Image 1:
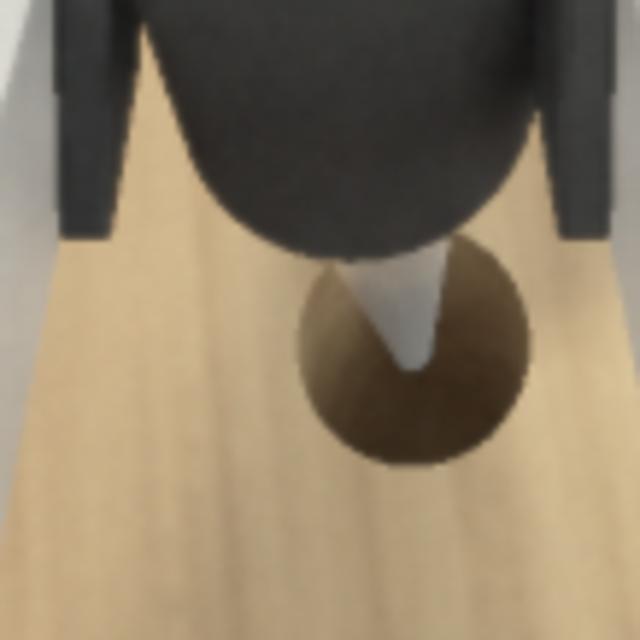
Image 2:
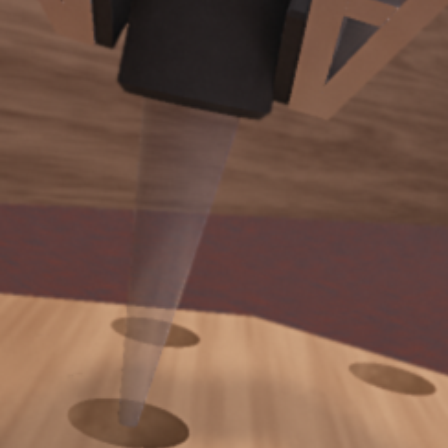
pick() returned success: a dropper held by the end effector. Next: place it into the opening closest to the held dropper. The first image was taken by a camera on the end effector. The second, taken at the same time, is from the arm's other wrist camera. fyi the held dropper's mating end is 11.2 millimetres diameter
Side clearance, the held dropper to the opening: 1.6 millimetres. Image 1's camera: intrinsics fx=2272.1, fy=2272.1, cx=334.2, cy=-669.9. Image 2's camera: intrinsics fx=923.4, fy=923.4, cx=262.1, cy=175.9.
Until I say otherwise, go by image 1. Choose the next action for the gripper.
It's lined up and straight, so guide it straight in.
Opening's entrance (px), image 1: [413, 341]
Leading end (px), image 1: [412, 350]
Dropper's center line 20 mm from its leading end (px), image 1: [386, 224]
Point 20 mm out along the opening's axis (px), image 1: [387, 215]
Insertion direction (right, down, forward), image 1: [0.10, 0.67, 0.74]
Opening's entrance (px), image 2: [129, 422]
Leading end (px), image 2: [127, 422]
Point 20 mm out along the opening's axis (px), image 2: [163, 256]
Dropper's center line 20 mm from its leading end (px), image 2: [161, 255]
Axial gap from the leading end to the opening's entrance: 0.2 mm
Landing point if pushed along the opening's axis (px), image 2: [127, 423]
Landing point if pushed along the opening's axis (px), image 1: [412, 351]

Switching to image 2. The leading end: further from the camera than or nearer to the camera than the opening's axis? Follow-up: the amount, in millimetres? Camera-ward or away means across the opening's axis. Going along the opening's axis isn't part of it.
0.6 mm nearer

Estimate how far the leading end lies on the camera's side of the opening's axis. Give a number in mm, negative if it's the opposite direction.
0.6
